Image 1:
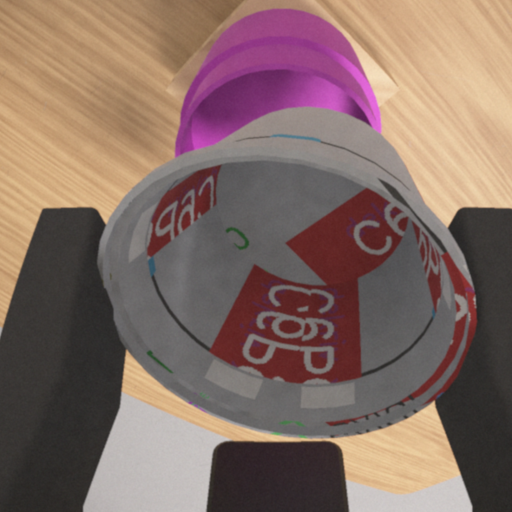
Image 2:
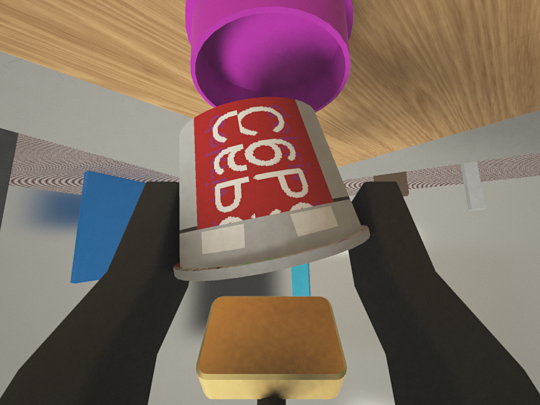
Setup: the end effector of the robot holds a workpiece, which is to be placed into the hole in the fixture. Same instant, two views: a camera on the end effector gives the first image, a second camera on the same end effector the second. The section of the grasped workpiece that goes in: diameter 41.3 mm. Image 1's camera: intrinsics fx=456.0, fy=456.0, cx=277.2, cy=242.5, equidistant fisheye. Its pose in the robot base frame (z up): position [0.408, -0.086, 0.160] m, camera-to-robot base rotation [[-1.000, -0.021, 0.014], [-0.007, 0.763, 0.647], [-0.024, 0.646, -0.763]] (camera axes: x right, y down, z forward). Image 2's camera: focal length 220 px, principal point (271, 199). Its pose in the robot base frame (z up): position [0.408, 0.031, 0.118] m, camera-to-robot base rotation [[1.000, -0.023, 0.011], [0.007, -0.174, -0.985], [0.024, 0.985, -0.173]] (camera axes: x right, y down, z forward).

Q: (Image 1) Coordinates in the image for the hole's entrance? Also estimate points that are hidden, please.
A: (278, 164)

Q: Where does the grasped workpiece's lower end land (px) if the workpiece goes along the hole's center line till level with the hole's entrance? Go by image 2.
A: (249, 86)

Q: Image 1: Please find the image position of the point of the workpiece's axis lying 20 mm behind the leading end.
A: (294, 265)

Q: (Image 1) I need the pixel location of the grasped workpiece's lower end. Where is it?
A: (311, 205)

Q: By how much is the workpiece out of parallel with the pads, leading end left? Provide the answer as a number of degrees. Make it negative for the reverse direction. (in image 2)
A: +11

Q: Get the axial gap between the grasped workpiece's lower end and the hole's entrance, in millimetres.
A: 17

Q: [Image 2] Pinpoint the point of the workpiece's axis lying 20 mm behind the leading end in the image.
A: (262, 197)

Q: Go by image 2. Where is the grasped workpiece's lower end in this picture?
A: (249, 134)

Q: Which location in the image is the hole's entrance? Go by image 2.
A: (270, 84)

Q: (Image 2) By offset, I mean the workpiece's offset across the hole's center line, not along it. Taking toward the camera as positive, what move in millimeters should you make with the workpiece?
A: 1 mm

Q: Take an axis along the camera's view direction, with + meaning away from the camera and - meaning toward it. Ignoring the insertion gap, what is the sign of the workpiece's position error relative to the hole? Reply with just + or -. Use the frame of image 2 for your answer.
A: +

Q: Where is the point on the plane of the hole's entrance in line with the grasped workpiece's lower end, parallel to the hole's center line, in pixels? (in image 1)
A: (308, 163)

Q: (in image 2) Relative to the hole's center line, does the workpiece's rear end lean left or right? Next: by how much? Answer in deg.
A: 10 degrees right

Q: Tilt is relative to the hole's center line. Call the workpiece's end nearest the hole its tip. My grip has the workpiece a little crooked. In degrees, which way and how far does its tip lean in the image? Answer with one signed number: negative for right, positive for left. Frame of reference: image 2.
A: 10°

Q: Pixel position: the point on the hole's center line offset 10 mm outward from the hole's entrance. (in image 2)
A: (271, 113)

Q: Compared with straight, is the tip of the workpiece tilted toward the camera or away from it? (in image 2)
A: The tip is tilted 5° toward the camera.

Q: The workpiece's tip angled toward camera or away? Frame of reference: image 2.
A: toward

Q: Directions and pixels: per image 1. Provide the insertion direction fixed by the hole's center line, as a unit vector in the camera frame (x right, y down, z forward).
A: [0.02, -0.65, 0.76]

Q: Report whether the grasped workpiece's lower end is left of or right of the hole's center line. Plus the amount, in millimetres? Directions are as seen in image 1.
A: 7 mm right
